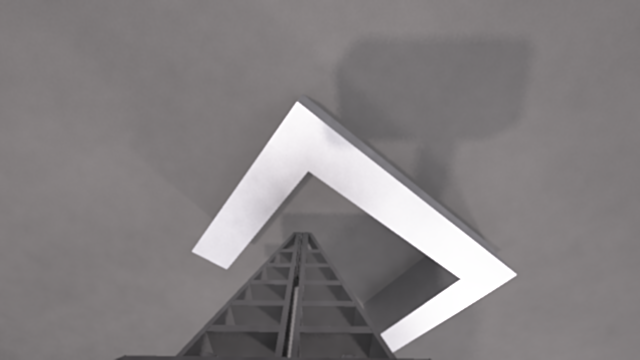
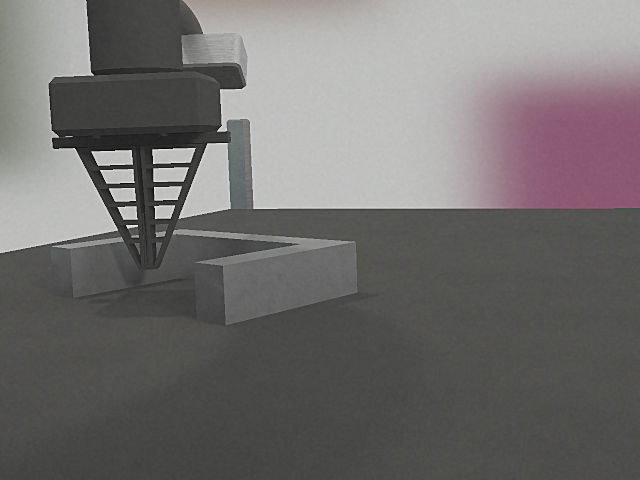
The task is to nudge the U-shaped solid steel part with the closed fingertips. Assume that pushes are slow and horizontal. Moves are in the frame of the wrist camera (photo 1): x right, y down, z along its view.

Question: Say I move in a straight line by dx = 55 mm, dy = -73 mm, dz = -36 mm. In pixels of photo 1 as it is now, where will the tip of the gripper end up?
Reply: (434, 74)

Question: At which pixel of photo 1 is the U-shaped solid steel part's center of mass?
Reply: (370, 231)

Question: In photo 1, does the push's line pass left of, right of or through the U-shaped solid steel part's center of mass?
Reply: Left of it

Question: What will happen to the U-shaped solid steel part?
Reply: It slides, and turns clockwise by about 35° (seen from above).

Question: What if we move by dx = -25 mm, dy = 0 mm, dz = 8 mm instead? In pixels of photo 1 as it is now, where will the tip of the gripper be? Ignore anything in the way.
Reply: (261, 233)

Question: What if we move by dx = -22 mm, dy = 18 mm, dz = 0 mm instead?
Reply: (262, 269)

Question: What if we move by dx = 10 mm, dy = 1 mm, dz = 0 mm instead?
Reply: (320, 239)

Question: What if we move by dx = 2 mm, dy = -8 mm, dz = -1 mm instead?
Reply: (305, 222)
